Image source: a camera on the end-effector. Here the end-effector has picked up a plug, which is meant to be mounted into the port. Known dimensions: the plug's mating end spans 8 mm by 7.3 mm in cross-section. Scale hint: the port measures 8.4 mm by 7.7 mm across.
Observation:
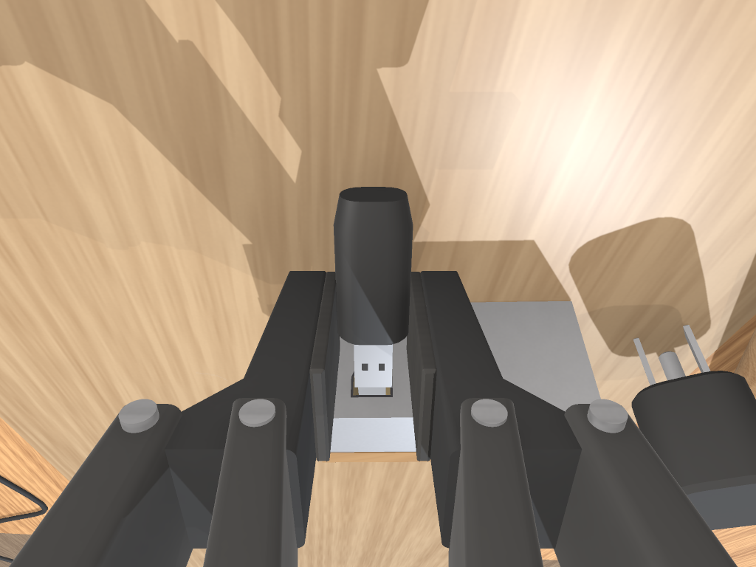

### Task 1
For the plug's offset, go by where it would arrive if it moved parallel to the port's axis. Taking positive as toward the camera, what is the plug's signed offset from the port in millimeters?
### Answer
+1.4 mm
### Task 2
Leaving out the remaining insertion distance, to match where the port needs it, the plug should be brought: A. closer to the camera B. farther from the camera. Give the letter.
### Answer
B
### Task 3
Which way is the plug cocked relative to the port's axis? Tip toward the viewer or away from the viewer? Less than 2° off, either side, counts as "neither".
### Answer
Toward
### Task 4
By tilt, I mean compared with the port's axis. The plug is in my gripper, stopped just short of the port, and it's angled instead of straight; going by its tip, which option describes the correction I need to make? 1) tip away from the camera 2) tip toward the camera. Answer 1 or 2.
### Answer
1
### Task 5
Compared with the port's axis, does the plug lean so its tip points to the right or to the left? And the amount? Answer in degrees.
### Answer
Left, 2.4°
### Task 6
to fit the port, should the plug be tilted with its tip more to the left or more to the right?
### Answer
right
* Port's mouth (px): (371, 379)
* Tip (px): (373, 377)
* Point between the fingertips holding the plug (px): (373, 311)
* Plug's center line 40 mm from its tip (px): (373, 206)
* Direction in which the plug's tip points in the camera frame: [0.00, 0.87, 0.49]
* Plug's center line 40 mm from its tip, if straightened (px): (367, 255)
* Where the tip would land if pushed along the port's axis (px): (373, 385)
